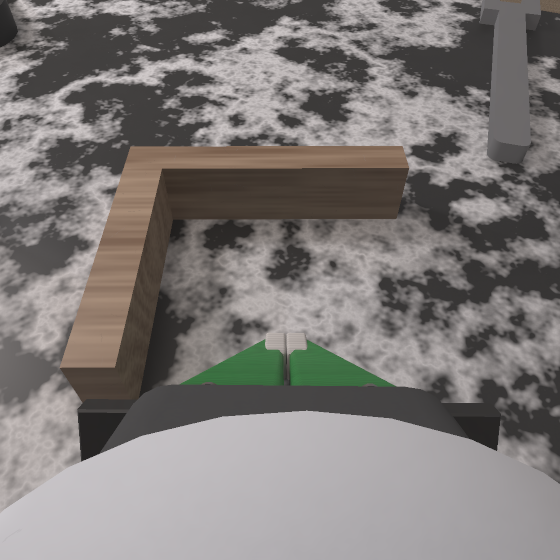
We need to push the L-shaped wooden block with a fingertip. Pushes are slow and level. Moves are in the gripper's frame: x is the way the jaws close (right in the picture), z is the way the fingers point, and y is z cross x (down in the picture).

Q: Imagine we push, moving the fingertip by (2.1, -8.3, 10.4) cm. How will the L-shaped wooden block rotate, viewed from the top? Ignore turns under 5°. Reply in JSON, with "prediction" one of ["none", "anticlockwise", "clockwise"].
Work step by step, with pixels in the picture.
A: The push goes from (285, 345) to (325, 131).
In the picture, it goes mostly up.
The center of mass is at (212, 220). Projected to the push's height, it's at (214, 233).
The push's line passes right of the center of mass.
Pushing up, right of the center of mass, turns it counterclockwise.
Answer: {"prediction": "anticlockwise"}
